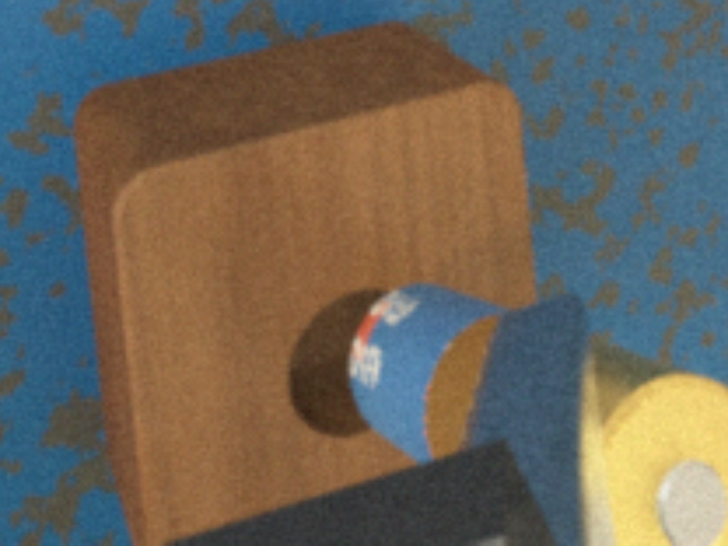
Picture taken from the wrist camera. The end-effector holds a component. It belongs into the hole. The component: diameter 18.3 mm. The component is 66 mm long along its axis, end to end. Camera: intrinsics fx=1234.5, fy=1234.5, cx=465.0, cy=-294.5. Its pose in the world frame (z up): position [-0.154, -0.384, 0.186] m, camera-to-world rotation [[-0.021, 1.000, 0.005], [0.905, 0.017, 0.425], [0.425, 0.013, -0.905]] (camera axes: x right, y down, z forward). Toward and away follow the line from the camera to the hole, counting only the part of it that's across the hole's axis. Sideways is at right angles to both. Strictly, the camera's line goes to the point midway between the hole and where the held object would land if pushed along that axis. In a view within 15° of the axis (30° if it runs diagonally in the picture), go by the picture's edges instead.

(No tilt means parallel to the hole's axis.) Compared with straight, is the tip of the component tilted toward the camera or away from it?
The tip is tilted 16.5° away from the camera.

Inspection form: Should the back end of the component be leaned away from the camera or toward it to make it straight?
The back end should be leaned 16.5° away from the camera.

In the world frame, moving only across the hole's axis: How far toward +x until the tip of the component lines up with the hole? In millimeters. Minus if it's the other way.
2.6

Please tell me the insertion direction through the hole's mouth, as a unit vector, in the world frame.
[0.00, 0.00, -1.00]

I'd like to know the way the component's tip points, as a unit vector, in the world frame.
[0.31, 0.05, -0.95]

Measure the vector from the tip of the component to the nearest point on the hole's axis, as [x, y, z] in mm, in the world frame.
[2.6, -5.4, 0.0]

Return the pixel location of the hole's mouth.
(358, 362)

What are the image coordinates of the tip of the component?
(419, 362)

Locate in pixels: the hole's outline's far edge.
(395, 412)

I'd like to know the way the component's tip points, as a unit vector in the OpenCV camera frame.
[-0.36, 0.30, 0.88]

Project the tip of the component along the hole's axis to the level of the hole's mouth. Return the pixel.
(397, 334)

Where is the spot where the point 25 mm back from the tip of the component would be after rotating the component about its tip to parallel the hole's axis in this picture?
(509, 476)
